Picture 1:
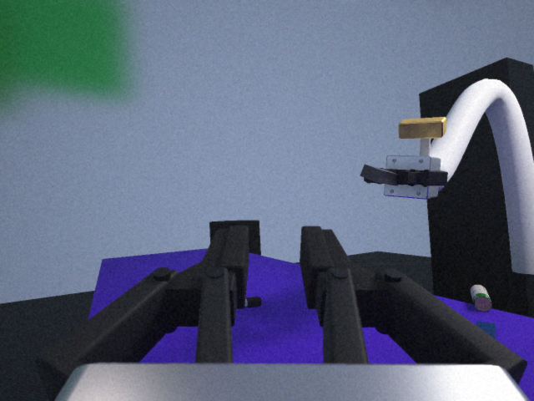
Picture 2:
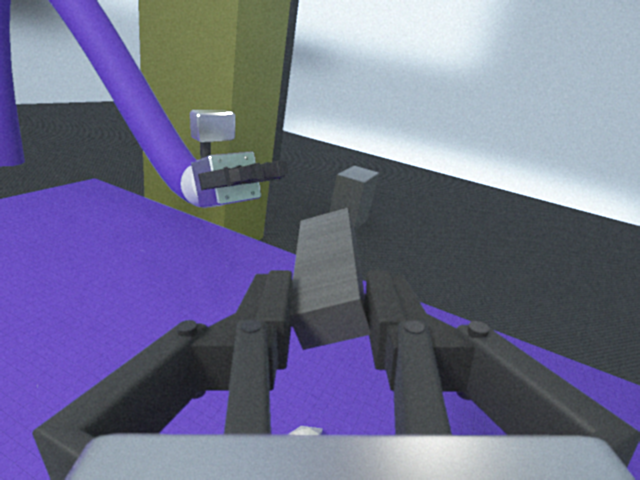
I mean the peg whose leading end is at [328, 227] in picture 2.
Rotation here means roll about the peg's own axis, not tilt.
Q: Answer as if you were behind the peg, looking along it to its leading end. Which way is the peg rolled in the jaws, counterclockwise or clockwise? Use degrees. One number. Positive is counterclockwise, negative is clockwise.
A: 18
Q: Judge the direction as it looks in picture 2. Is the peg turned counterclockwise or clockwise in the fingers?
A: counterclockwise
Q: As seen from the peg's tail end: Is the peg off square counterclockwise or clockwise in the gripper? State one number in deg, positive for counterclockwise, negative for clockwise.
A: 18
